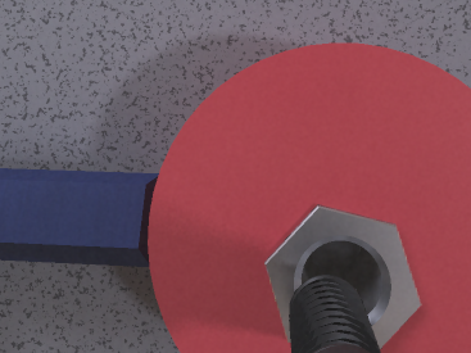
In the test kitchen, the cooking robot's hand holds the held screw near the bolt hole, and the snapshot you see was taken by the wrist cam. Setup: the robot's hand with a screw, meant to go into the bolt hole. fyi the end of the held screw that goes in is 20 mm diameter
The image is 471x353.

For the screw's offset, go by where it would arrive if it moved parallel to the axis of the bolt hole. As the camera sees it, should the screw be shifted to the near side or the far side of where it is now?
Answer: the near side
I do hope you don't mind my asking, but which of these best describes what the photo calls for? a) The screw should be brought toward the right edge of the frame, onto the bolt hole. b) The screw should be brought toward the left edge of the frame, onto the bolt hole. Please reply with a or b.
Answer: a
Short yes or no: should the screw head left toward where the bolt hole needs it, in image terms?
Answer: No
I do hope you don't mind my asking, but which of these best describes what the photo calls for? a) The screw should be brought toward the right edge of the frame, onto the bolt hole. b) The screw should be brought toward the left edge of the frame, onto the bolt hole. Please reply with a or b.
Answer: a
